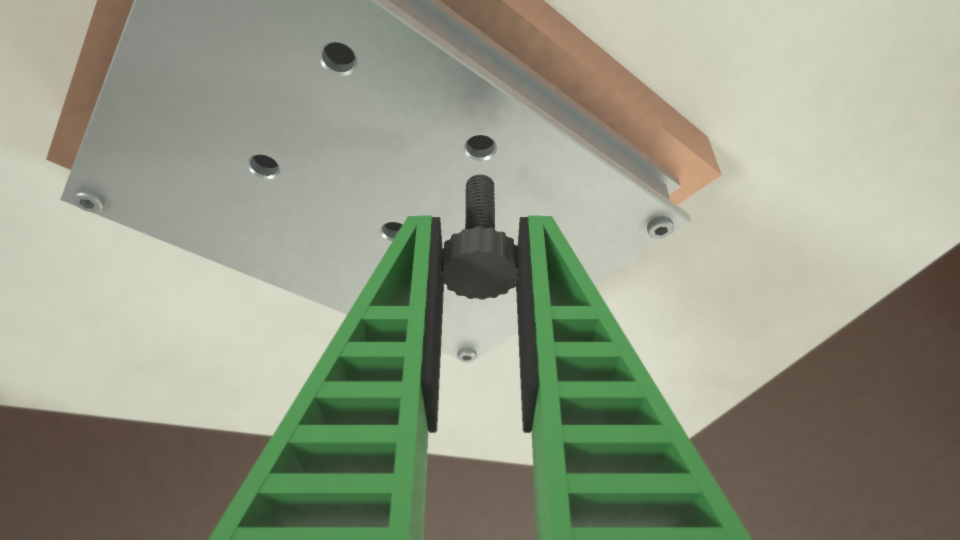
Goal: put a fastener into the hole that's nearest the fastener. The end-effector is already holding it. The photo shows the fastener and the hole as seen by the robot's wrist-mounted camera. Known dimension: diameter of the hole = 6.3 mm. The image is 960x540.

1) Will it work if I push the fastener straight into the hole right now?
Yes. It's lined up and straight, so slide it straight in.
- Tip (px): (480, 184)
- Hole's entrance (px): (480, 148)
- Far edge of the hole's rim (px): (480, 159)
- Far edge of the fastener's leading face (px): (480, 194)
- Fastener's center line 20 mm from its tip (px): (480, 259)
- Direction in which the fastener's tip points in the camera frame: [0.00, -0.78, 0.63]
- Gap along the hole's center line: 11.4 mm
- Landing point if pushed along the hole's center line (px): (480, 147)
